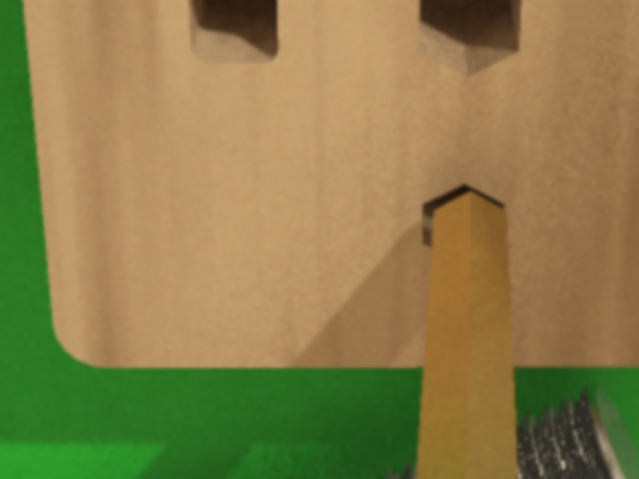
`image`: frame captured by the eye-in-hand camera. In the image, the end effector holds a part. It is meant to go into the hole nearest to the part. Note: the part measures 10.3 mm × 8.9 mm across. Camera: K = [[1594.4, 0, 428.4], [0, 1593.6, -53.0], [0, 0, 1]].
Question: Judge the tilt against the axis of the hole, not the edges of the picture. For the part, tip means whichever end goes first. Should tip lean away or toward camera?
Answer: toward
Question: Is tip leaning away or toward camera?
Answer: away
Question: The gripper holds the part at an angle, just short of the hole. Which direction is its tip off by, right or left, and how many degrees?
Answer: Right, 3 degrees
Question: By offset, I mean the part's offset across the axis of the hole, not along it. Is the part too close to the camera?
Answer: Yes.
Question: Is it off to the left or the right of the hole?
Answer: right
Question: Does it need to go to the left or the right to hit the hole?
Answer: left
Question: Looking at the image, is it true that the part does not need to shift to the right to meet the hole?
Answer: Yes
